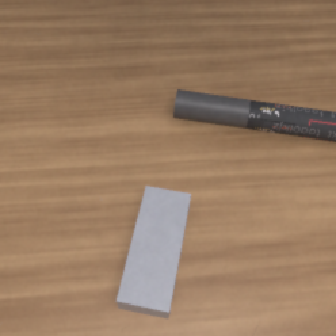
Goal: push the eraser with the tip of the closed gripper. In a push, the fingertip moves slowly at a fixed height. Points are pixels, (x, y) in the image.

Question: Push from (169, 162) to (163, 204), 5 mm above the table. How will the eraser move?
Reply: It slides along with almost no turn.
